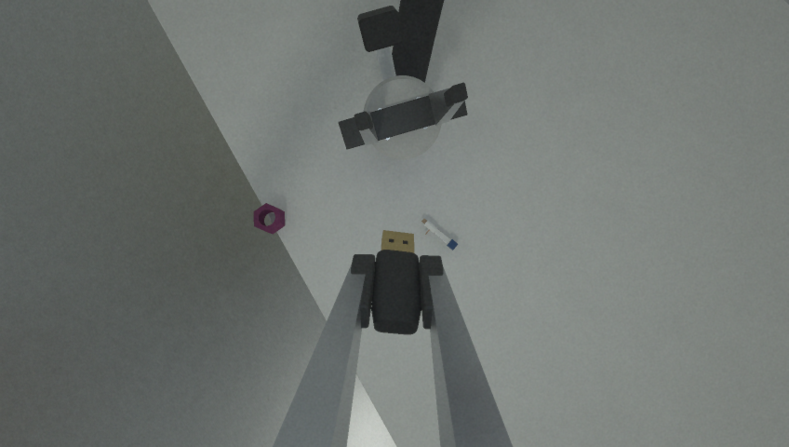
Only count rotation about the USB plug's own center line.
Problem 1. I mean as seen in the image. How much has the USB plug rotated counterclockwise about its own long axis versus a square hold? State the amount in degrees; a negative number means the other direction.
-8

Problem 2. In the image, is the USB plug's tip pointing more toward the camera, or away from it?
Away

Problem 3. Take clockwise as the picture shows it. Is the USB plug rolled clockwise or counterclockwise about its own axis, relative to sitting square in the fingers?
Clockwise

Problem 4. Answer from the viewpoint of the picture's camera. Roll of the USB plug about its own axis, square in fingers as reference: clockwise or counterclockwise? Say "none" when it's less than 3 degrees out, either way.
Clockwise
